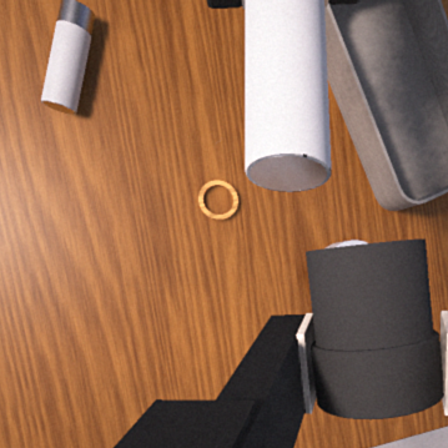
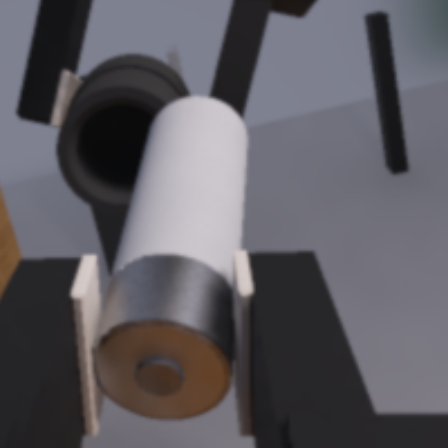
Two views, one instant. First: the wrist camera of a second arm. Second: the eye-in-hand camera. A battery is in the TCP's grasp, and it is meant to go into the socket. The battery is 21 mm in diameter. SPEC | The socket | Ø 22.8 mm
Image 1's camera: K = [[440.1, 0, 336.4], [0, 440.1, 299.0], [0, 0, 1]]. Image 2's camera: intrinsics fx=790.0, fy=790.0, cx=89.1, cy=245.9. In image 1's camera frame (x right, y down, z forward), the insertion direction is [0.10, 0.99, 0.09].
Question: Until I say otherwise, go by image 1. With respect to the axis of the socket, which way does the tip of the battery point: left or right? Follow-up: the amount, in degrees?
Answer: Left, 4°
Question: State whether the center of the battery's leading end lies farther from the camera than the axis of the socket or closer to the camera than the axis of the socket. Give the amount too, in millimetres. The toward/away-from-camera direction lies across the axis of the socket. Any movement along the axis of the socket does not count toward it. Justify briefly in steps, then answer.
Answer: Image 1: tip at (288, 175), socket at (364, 245)
Image 2: tip at (197, 140), socket at (121, 152)
Let g be the gap along the axis, d the offset away from image 1's camera, and s the offset to the right in image 1
s ≈ -17.6 mm
In image 1 it looks 19.1 mm out along the axis: 1.0 g - 0.03 d = 19.1
In image 2 it looks -7.2 mm out along the axis: 0.27 g + 0.94 d + 0.22 s = -7.2
Solving: g = 18.8 mm, d = -8.9 mm
=> Closer, 8.9 mm
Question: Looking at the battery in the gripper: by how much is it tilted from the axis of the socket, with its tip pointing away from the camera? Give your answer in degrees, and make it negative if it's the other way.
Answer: -15
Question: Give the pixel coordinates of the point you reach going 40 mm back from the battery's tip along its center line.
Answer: (285, 32)
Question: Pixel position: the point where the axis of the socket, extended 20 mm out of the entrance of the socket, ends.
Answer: (357, 170)
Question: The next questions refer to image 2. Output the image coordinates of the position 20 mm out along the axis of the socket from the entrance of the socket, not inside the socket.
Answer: (114, 175)
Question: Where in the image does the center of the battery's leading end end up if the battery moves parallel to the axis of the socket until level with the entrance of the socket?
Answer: (197, 120)
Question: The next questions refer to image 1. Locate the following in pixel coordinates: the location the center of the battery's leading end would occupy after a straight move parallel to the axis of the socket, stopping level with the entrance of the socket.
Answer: (297, 251)
